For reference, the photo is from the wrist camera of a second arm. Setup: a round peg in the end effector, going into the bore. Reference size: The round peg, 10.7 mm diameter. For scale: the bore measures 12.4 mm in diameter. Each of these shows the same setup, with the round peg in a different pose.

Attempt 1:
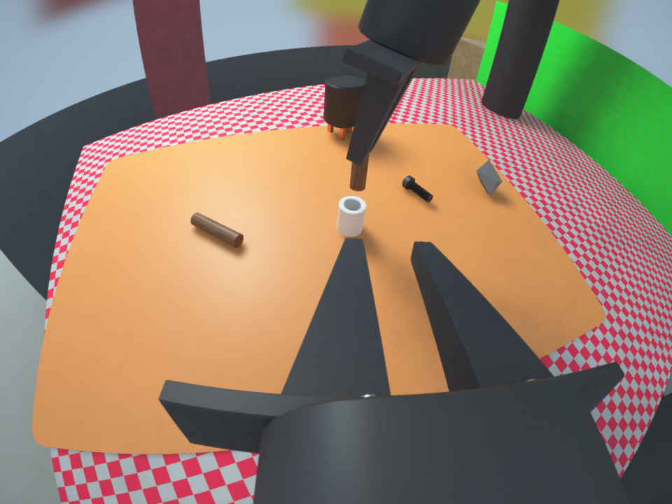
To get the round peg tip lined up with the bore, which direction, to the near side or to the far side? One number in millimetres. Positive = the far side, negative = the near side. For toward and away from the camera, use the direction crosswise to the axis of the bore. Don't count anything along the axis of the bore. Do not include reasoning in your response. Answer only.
-1
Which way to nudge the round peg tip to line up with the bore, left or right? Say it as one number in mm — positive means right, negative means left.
-2
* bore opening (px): (352, 204)

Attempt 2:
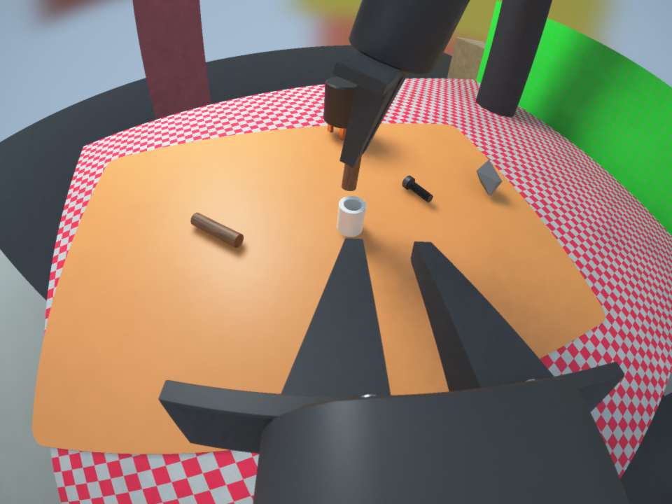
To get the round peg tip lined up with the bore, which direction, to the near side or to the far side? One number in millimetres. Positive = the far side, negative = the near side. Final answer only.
-11
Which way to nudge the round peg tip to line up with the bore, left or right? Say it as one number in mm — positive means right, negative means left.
4
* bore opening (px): (352, 204)

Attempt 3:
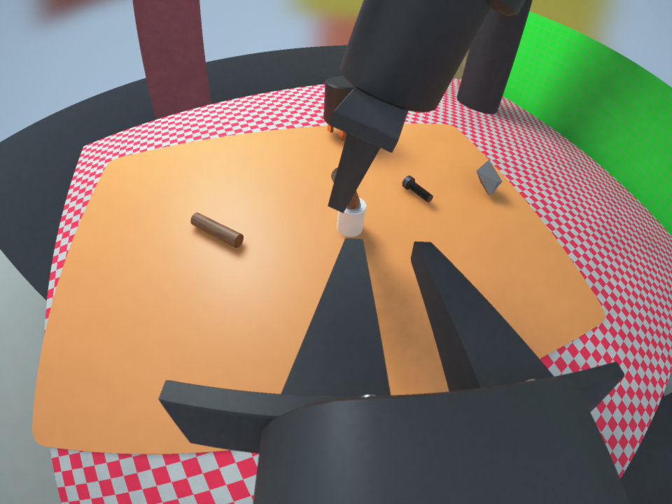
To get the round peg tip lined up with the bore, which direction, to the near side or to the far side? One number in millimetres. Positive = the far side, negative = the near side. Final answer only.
2
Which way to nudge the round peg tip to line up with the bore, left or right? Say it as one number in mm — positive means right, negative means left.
0
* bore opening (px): (352, 204)

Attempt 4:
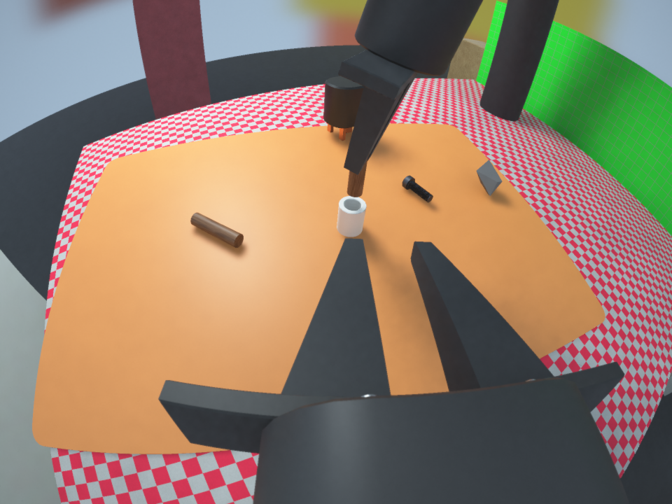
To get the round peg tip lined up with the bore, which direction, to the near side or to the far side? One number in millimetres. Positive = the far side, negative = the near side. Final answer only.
0
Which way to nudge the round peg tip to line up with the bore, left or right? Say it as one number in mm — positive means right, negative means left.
0
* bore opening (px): (352, 204)

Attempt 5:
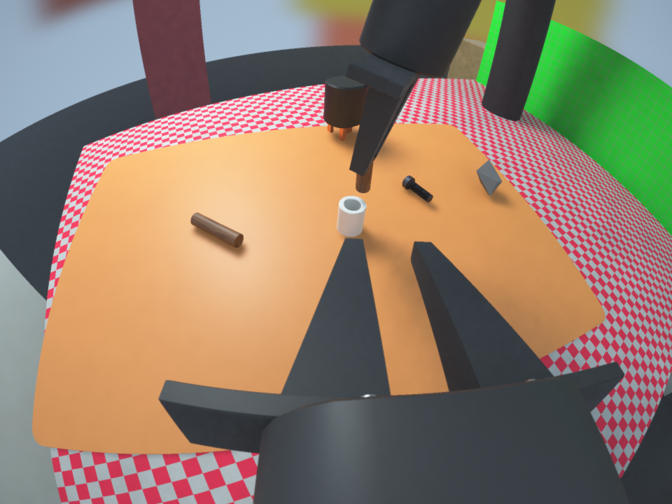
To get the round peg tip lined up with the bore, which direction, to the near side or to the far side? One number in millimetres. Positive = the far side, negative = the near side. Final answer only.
-12
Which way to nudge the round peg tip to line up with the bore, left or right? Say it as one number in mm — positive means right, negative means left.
-5
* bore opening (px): (352, 204)
